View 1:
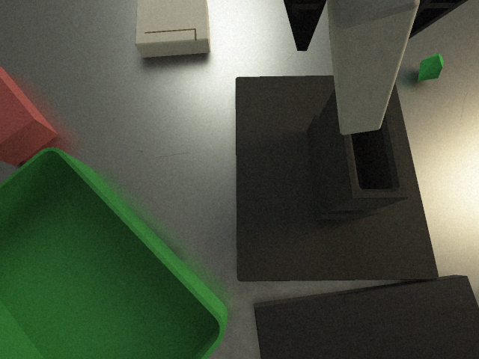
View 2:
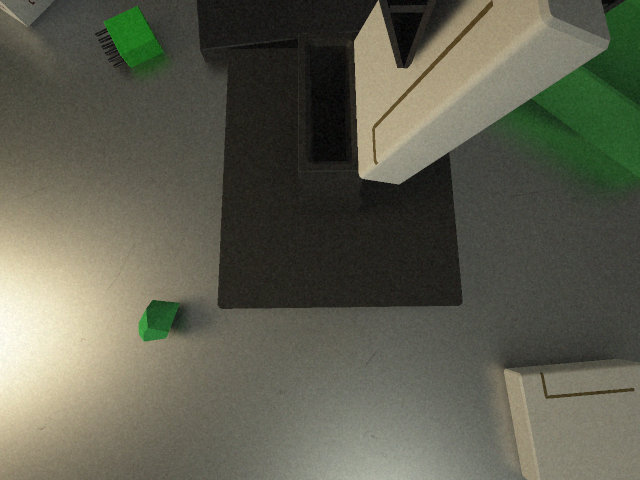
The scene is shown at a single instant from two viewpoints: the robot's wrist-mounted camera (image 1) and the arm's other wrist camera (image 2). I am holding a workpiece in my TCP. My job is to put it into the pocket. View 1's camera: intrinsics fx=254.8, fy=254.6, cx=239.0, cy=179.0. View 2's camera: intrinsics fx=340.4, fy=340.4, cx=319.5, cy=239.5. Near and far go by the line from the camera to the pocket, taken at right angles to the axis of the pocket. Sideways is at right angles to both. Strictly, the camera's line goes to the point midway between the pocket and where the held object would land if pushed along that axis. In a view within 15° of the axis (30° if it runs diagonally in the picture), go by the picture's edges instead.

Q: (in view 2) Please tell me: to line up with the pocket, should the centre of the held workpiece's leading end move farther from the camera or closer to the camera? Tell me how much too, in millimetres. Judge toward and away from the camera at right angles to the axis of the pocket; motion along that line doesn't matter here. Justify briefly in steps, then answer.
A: View 2: leading end at (376, 110), pocket at (330, 98)
View 1: leading end at (352, 80), pocket at (369, 137)
Let g be the gap along the axis, d the offset away from view 2's camera, and s the offset to the right in view 2
s ≈ 16.8 mm
In view 2 it looks -3.3 mm out along the axis: 0.55 g + 0.83 d - 0.09 s = -3.3
In view 1 it looks 13.0 mm out along the axis: 0.59 g - 0.62 d - 0.52 s = 13.0
Solving: g = 20.4 mm, d = -15.7 mm
So: Farther, 15.7 mm
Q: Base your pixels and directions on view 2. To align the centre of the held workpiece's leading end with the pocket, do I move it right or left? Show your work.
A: Leading end at (376, 110), pocket at (330, 98)
Gap along the axis ≈ 20.3 mm
Pushed straight in, it lands at (367, 140)
Its miss has a component of 42.9 px right
Scale that way ≈ 2.55 px/mm
Offset = 42.9 / 2.55 = 16.8 mm
So: Left
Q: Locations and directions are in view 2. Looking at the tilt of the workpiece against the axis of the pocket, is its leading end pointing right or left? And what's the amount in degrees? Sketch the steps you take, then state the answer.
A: Leading end at (376, 110)
30 mm back along its center line: (436, 42)
If it were straight, that would be at (394, 41)
The difference has a component of 43.0 px right
At about 4.1 px/mm, that's 43.0 / 4.1 = 10.5 mm
Its back end leans asin(10.5 / 30) = 20° that way, so its leading end points left
So: Left, 20 degrees
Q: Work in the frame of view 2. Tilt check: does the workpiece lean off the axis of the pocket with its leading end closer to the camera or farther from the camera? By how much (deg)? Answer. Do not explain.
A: Closer, 6 degrees
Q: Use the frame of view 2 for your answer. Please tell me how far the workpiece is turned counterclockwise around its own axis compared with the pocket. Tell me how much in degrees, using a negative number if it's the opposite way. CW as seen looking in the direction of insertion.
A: -1
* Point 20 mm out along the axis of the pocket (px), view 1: (392, 116)
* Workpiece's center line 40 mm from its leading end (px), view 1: (357, 2)
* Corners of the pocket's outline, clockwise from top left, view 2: (309, 42), (348, 42), (352, 158), (310, 159)
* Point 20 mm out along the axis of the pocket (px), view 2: (331, 63)
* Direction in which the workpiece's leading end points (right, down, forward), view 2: [-0.35, 0.22, 0.91]
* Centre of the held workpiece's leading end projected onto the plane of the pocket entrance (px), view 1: (336, 106)
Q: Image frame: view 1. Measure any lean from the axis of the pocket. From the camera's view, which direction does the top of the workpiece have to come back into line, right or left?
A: Right
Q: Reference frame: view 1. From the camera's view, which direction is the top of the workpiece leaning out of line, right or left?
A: Left
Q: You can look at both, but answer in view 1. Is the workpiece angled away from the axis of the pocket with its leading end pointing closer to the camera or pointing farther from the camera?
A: Farther
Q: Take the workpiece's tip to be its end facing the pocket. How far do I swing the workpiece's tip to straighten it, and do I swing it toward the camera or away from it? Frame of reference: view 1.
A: 16°, toward the camera
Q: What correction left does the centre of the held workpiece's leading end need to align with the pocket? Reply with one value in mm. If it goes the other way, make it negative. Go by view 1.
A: -22.7
